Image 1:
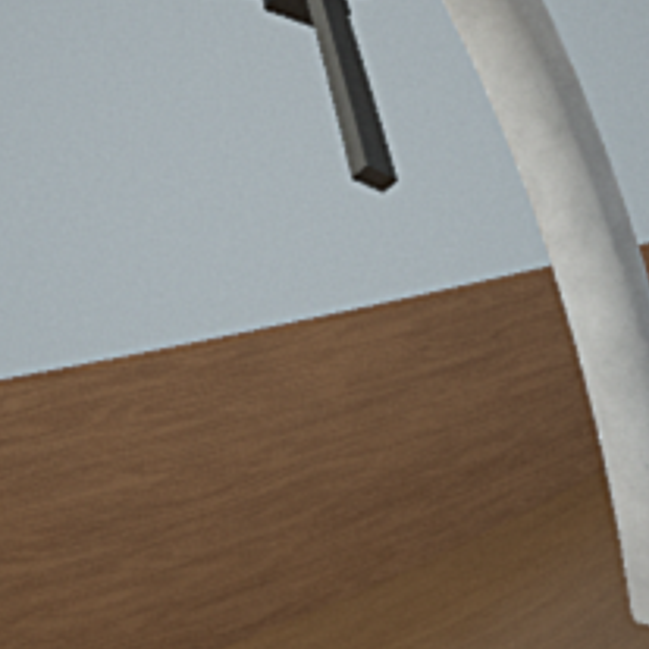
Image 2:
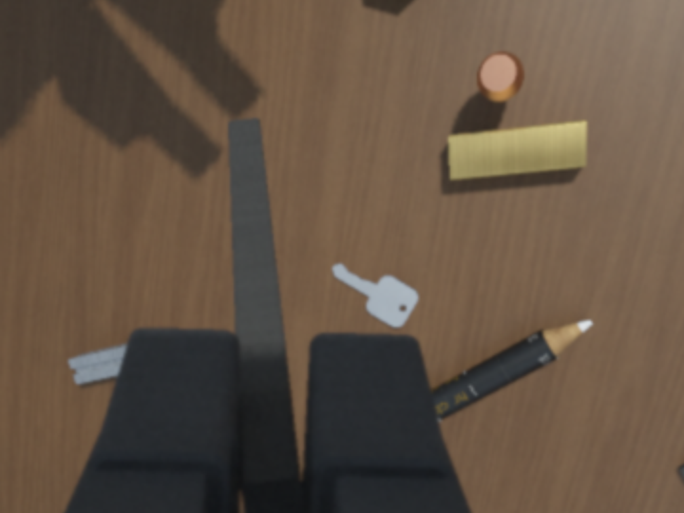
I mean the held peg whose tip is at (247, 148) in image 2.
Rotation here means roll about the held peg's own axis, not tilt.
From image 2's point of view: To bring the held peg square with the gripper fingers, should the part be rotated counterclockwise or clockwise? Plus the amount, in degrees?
6.5 degrees clockwise
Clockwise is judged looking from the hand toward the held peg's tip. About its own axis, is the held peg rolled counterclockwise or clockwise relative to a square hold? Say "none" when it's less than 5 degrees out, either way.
counterclockwise
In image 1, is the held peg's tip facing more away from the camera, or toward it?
toward
